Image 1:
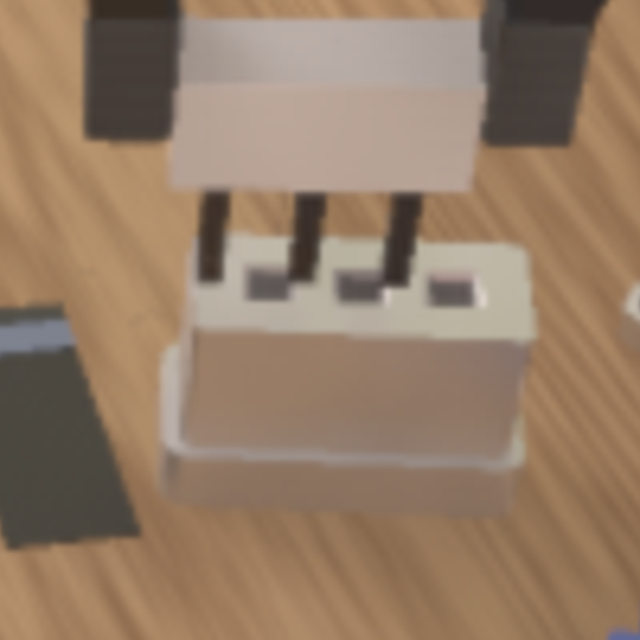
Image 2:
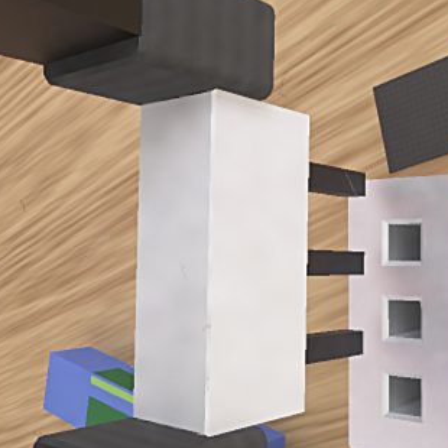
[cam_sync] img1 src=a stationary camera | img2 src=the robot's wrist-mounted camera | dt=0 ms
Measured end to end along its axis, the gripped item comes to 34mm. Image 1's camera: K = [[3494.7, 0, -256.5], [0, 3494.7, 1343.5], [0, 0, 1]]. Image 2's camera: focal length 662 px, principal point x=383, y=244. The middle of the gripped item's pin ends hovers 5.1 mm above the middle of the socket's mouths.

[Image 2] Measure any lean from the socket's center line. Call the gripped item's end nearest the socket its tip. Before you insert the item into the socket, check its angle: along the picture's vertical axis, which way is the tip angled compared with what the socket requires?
Down
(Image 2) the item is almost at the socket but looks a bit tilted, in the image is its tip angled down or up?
its tip is angled down.
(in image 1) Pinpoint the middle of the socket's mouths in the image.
x=361, y=286
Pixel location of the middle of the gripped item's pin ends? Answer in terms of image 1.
x=301, y=276
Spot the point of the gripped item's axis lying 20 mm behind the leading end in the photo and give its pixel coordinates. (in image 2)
x=260, y=262
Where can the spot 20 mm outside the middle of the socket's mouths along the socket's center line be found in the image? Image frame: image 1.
x=384, y=154
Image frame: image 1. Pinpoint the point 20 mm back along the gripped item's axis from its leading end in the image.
x=317, y=147
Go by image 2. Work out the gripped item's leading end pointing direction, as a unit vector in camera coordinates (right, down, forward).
[0.57, 0.03, 0.82]
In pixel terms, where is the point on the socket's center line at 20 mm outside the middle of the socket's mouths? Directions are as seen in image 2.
x=324, y=333
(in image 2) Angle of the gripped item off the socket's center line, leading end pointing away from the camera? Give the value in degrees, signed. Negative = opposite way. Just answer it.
-2.8
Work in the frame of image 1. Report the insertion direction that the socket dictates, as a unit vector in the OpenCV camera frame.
[0.00, 0.59, 0.80]
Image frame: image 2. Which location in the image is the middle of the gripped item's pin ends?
x=354, y=263
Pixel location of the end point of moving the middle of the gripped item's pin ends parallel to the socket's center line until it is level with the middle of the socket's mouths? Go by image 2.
x=372, y=262
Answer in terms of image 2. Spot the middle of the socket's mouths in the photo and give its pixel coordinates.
x=402, y=319
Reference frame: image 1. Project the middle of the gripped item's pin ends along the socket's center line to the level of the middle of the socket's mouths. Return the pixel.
x=296, y=309
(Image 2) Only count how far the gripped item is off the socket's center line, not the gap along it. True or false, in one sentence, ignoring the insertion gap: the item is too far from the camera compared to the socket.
True, it is too far from the camera.
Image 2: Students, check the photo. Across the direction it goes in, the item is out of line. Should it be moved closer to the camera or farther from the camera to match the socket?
Closer
